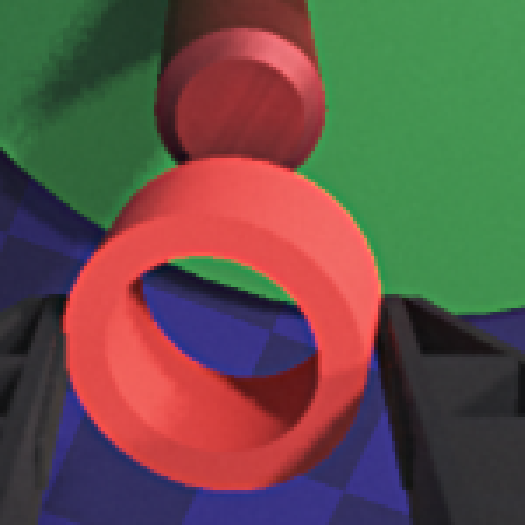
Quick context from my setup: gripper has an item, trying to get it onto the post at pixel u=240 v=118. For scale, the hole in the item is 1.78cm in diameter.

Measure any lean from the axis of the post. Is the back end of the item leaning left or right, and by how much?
Left, 11.9°

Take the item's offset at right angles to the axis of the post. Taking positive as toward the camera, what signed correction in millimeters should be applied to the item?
+14.9 mm

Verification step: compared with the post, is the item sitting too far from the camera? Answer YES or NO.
YES

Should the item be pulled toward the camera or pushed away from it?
pulled
